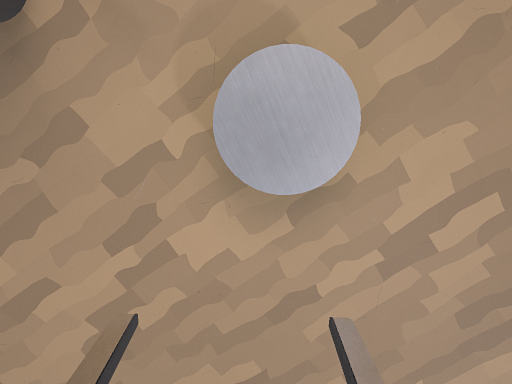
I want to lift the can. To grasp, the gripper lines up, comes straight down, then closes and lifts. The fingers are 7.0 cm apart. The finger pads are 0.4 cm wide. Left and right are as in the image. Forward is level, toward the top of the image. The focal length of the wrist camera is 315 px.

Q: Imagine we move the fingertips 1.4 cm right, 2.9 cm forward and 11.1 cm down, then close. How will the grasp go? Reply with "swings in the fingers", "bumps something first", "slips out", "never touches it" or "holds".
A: bumps something first
